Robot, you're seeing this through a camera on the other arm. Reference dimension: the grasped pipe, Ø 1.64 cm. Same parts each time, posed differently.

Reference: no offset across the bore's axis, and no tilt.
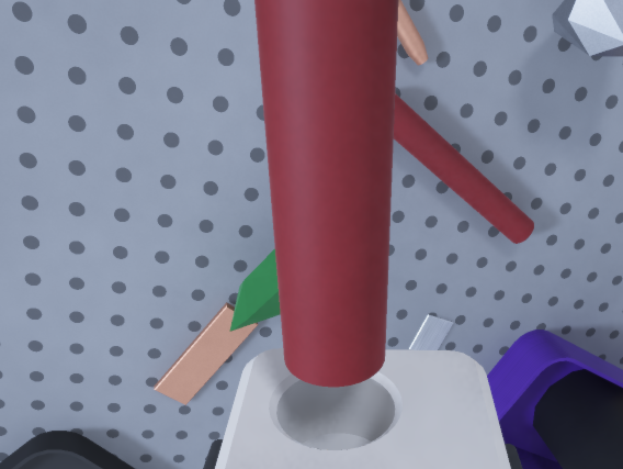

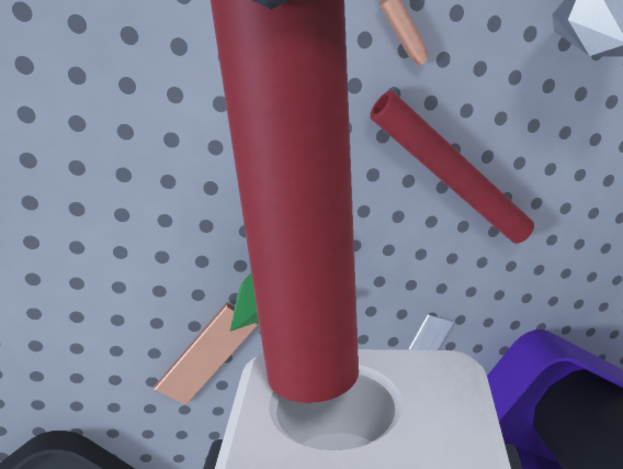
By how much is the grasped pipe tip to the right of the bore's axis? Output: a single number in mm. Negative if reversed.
-3.8
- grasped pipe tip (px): [313, 372]

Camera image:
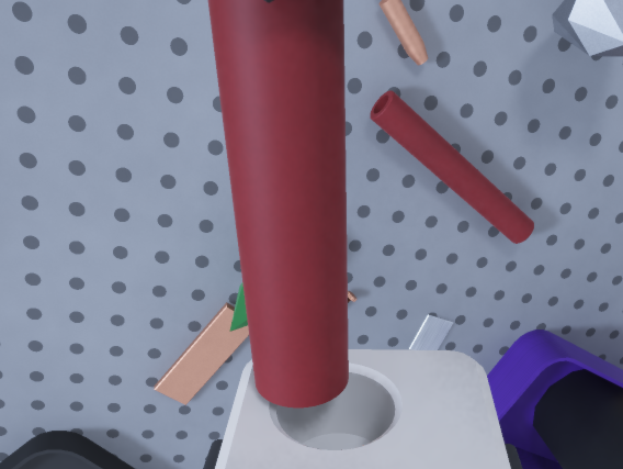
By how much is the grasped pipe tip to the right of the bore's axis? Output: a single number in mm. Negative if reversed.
-5.7
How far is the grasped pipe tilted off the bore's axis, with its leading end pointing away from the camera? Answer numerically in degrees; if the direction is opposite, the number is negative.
-1
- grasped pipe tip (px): [302, 377]

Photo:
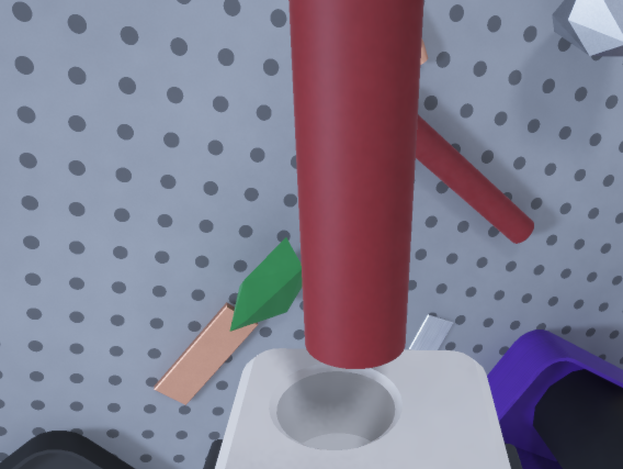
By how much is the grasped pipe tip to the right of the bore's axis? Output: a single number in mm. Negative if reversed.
3.4
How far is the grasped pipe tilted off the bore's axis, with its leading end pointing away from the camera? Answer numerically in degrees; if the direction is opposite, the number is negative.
-4
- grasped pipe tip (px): [355, 341]

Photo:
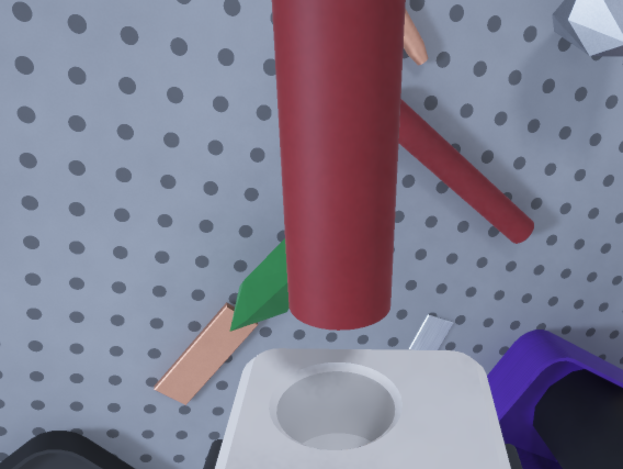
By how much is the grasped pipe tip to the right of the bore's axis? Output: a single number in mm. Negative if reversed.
1.0
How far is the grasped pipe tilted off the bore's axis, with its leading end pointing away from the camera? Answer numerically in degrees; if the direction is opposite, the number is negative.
-2
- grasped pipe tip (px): [340, 303]
